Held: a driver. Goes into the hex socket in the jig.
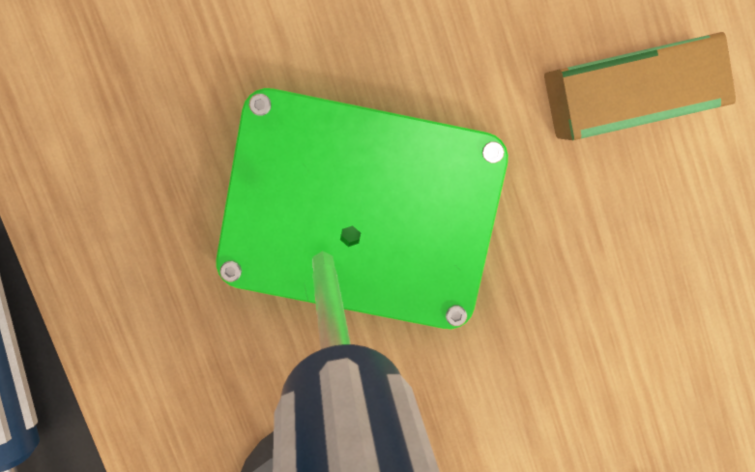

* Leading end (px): [322, 261]
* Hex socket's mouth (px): [350, 236]
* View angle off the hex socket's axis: 11°

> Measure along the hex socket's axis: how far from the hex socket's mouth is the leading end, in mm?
Unclear when looking along the axis: roughly 13 to 34 mm. A side view would settle it.
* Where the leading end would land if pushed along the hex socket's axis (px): [328, 246]
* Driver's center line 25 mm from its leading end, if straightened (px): [313, 284]
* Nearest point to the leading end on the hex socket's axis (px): [347, 249]

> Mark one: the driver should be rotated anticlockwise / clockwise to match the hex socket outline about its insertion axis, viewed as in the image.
clockwise

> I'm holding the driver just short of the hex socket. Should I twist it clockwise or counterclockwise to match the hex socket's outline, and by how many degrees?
Clockwise, 11 degrees.

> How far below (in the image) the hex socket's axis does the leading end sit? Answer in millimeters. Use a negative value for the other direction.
+3.3

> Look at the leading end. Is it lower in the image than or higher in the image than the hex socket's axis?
Lower

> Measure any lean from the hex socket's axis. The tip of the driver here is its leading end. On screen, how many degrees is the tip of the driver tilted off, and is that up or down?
9°, up

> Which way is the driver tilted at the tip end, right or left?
Left
